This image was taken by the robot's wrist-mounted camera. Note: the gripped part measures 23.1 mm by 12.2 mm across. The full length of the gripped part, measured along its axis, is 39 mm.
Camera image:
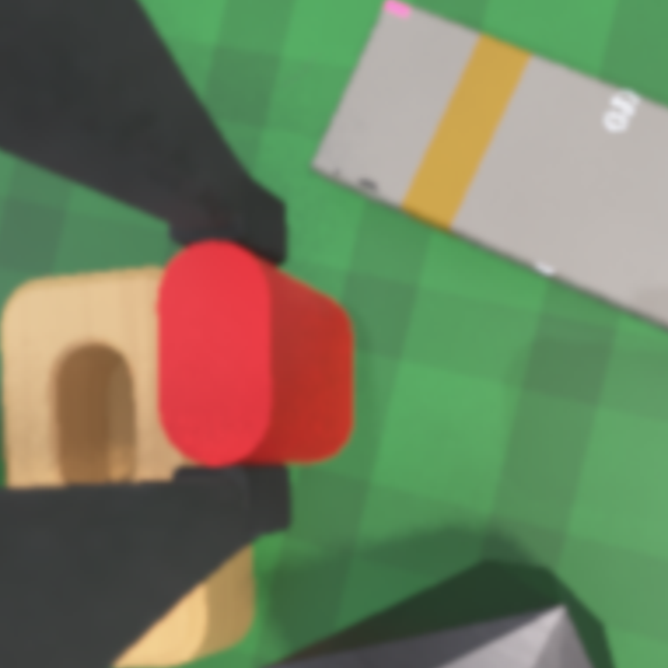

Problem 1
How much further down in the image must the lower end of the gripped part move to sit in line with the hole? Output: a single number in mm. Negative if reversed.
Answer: 12
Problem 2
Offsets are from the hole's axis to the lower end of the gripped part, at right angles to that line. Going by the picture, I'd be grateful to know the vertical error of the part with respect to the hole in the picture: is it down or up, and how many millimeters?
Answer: Up, 12 mm
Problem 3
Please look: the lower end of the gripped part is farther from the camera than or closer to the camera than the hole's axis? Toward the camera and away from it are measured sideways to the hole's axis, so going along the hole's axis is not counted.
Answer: Closer
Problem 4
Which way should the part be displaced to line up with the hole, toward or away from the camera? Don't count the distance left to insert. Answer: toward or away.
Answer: away
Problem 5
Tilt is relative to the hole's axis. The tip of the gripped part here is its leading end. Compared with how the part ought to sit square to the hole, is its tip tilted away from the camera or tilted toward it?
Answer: Away from the camera
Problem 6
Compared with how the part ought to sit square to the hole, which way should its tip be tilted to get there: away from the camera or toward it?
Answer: Toward it
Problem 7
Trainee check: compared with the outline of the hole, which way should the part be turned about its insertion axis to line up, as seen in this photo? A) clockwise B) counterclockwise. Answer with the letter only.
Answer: B
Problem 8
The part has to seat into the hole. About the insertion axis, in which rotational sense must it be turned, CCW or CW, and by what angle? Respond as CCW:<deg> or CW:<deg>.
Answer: CCW:2
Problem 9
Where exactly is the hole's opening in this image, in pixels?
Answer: (92, 422)
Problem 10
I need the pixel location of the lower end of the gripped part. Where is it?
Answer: (309, 377)
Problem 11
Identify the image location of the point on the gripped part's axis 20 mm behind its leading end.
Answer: (265, 366)
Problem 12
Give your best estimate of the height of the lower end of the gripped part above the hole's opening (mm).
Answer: 4
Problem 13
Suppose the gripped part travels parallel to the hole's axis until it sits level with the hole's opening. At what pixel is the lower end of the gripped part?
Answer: (317, 379)
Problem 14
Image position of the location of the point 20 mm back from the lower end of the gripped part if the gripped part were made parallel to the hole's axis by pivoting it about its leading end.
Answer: (254, 361)
